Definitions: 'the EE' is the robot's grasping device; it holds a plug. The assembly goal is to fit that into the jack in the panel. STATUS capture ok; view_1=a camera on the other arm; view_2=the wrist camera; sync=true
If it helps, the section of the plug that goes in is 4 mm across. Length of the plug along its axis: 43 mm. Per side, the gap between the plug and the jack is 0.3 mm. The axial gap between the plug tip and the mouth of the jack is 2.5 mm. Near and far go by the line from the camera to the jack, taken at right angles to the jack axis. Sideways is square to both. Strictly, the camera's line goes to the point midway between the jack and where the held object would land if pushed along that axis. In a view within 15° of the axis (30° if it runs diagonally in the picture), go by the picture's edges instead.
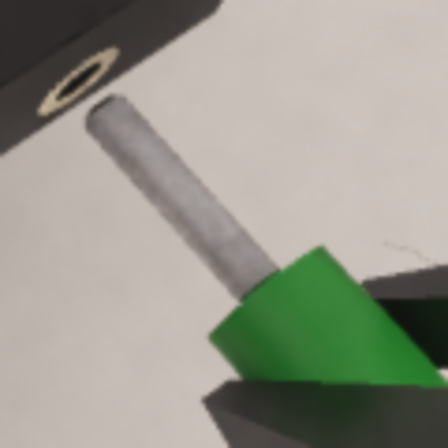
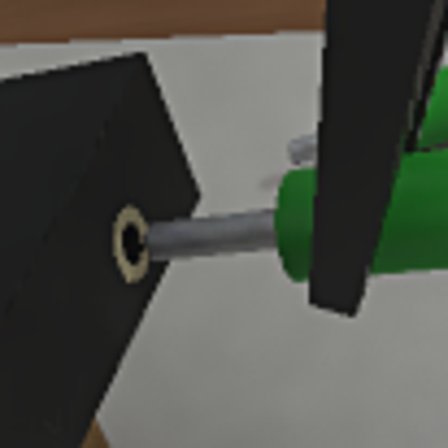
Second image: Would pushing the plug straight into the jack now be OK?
Yes. It's lined up and straight, so guide it straight in.
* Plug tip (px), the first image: (98, 106)
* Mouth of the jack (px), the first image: (78, 80)
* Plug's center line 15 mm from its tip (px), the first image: (236, 260)
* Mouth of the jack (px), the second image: (131, 244)
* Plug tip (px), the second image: (150, 242)
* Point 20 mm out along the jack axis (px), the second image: (292, 226)
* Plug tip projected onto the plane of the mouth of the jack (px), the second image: (131, 245)
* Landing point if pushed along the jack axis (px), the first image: (77, 81)
